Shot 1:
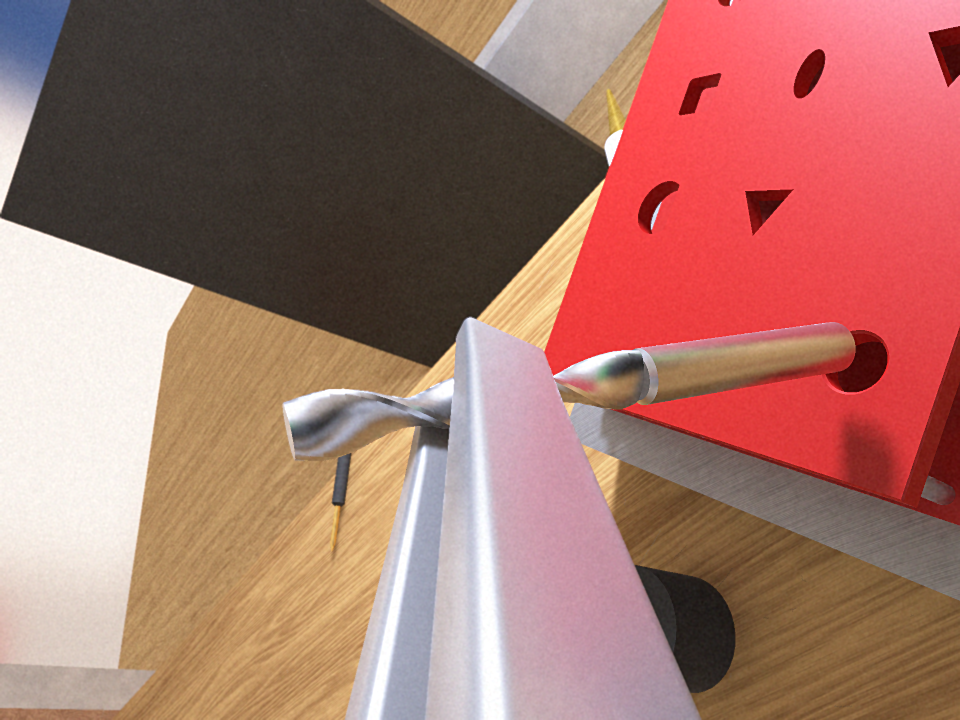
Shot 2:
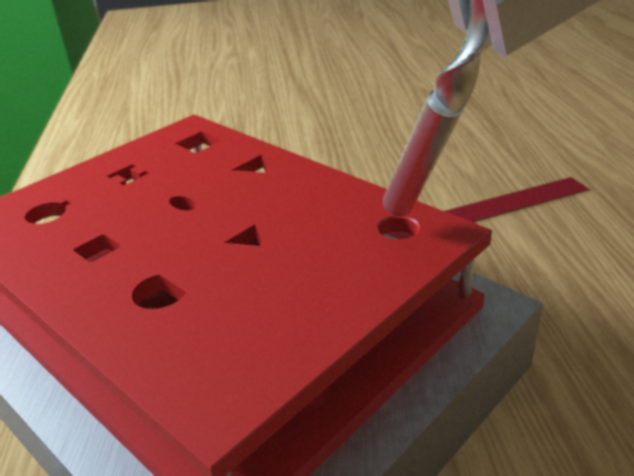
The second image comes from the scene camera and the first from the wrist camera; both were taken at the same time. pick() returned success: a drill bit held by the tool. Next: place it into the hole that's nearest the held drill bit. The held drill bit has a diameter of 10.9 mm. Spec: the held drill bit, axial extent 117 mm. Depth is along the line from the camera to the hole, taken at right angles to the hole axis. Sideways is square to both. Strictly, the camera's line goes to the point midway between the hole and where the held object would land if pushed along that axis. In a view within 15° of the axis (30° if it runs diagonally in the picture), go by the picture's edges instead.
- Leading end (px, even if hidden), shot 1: (837, 346)
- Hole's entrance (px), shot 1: (853, 362)
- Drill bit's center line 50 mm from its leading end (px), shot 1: (647, 375)
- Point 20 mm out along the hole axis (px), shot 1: (806, 334)
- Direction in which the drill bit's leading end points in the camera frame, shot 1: [0.92, -0.12, 0.38]
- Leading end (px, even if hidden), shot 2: (397, 205)
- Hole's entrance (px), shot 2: (398, 227)
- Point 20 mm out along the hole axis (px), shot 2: (399, 178)
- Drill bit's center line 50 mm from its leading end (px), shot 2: (444, 106)
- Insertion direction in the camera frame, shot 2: [0.06, 0.82, 0.57]
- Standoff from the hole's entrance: 8.7 mm
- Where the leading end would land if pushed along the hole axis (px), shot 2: (396, 225)
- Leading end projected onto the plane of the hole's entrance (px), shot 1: (856, 358)
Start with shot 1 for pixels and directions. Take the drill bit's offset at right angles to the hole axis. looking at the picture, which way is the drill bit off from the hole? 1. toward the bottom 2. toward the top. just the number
2
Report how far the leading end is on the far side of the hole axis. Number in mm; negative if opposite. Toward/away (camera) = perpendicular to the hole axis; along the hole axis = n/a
0.0
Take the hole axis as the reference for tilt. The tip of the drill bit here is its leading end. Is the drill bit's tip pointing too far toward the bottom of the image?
No
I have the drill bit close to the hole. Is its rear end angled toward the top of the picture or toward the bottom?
Bottom
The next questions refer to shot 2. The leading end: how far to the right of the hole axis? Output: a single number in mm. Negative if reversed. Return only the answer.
-0.6
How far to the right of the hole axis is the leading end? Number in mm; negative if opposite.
-0.6
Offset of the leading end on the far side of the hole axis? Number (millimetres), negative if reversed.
+0.9
